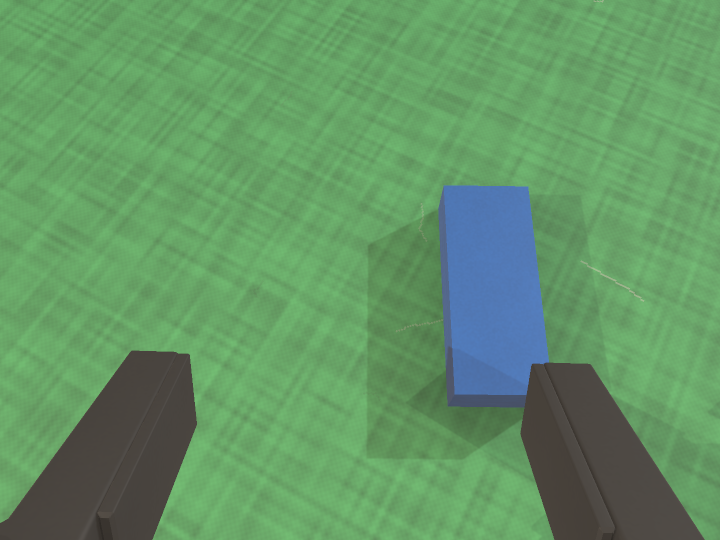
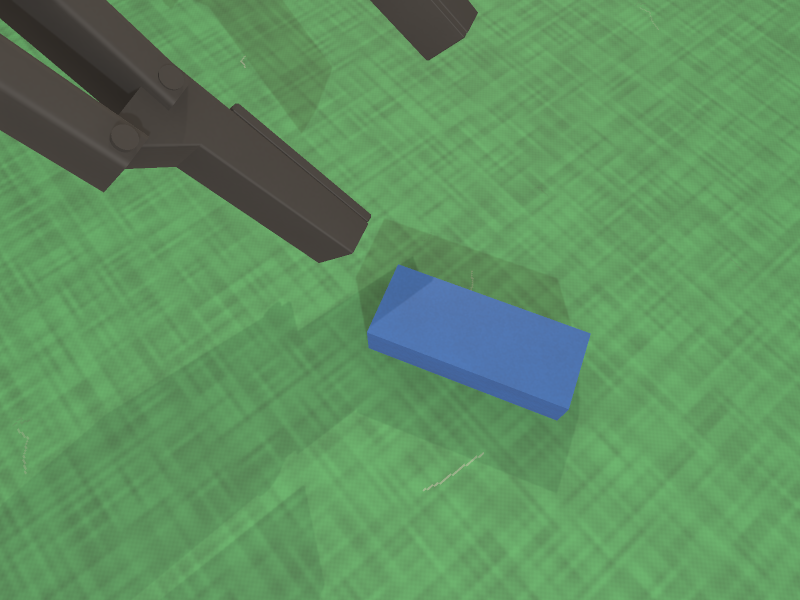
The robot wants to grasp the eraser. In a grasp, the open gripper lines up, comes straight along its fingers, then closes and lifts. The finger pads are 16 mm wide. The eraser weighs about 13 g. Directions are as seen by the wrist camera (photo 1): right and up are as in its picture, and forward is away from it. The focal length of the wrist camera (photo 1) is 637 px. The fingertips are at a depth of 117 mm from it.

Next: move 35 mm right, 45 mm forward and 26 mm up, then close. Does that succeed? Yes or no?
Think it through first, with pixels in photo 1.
Open fingertips: [377, 253] and [616, 260]
Their height above the table: 13 mm
Way in: clear.
The fingers overlap it by 9 mm from their tips.
Width at the pads: 22 mm
Once gripped, the pads press on it head-on.
Weight: about 13 g
Center of mass: [489, 292]
The pads can hold that.
Answer: Yes

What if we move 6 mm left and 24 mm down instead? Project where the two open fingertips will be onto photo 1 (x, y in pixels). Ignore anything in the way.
[161, 521] and [492, 531]
